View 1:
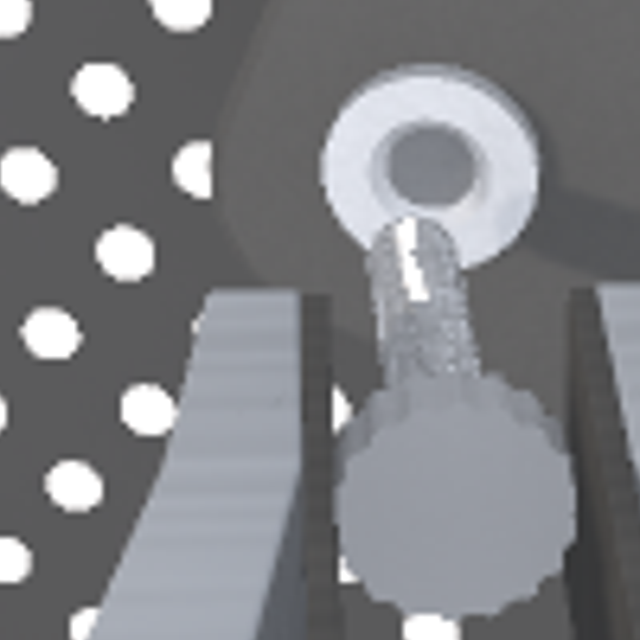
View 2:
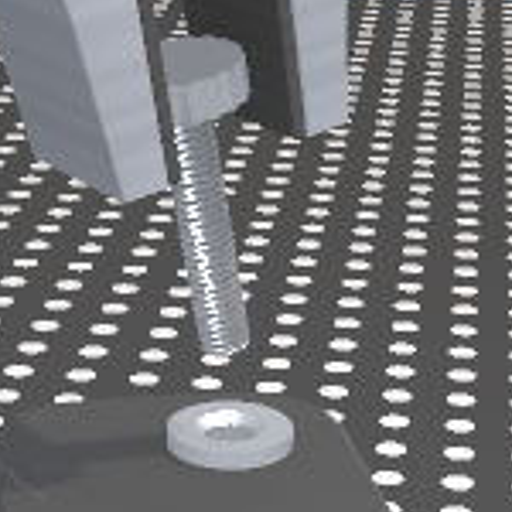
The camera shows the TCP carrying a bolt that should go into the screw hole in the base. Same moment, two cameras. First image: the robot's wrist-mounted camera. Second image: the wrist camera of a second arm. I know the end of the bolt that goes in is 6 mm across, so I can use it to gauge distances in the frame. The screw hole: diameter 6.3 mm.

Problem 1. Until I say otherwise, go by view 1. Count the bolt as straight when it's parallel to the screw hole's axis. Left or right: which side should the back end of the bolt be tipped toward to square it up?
Left
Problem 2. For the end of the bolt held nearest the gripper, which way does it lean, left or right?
right
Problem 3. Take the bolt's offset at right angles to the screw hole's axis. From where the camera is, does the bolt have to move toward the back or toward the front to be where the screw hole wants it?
front
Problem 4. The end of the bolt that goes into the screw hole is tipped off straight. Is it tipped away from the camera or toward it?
away
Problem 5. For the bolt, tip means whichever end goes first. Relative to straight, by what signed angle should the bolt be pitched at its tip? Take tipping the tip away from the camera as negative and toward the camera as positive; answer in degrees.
+3.0°
